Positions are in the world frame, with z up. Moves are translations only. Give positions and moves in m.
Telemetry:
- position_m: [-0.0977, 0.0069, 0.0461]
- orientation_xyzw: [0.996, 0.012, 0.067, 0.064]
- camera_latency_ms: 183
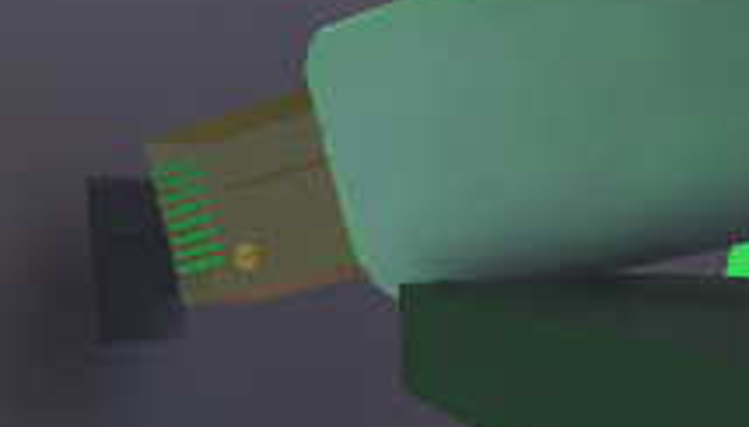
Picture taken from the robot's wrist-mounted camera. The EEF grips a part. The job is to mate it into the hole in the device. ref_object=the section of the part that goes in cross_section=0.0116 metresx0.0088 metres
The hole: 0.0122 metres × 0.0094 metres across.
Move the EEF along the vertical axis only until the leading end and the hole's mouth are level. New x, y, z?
[-0.0977, 0.0069, 0.0393]
